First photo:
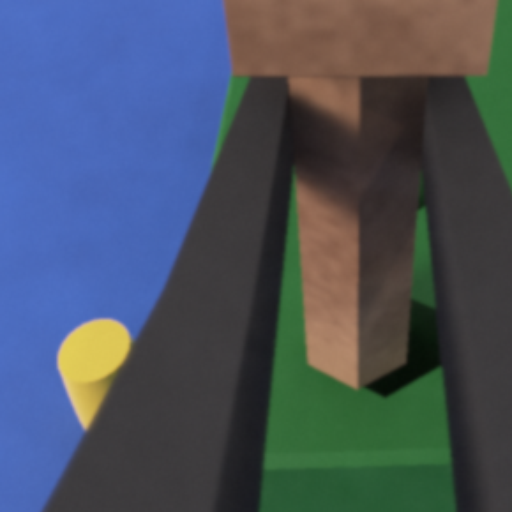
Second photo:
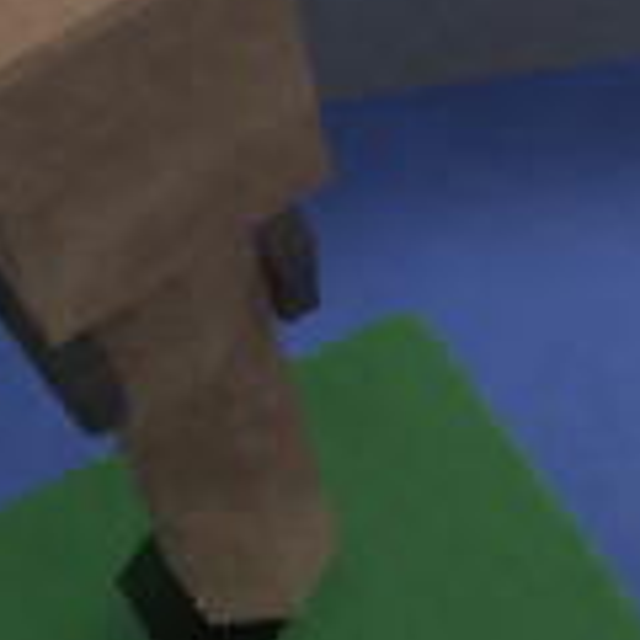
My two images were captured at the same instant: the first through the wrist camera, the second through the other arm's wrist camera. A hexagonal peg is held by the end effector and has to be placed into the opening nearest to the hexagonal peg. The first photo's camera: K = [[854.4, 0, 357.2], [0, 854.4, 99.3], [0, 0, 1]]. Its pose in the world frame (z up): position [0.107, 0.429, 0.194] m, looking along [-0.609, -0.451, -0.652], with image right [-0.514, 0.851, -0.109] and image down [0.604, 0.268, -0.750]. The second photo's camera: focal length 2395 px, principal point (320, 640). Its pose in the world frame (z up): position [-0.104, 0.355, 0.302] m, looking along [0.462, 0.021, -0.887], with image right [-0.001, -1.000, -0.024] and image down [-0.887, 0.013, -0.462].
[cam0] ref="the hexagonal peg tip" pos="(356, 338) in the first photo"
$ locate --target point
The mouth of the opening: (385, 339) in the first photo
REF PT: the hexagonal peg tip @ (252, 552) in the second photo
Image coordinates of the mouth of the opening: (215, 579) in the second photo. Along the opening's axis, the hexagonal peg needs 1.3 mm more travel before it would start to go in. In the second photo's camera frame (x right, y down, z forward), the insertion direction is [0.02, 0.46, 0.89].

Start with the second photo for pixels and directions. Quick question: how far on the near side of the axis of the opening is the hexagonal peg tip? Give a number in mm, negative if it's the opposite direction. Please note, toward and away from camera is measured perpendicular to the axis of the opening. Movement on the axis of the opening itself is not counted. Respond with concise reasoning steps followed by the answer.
The second photo: tip at (252, 552), opening at (215, 579)
The first photo: tip at (356, 338), opening at (385, 339)
Let g be the gap along the axis, d the offset away from the second photo's camera, and s the offset to the right in the second photo
s ≈ 4.7 mm
In the second photo it looks 2.6 mm out along the axis: 0.49 g + 0.87 d - 0.01 s = 2.6
In the first photo it looks 1.0 mm out along the axis: 0.55 g - 0.72 d + 0.43 s = 1.0
Solving: g = 1.2 mm, d = 2.4 mm
=> -2.4

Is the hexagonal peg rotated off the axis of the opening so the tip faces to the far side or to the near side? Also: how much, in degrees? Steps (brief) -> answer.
Tip at (252, 552)
50 mm back along its center line: (171, 322)
If it were straight, that would be at (227, 305)
The difference has a component of 9.1 px to the near side
At about 8.25 px/mm, that's 9.1 / 8.25 = 1.1 mm
Its top leans asin(1.1 / 50) = 1° that way, so its tip points to the far side
=> 1° to the far side
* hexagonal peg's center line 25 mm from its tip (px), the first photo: (357, 256)
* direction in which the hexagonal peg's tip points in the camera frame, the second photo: [0.13, 0.43, 0.89]
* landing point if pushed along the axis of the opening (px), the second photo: (252, 558)
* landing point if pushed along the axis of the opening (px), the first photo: (357, 342)
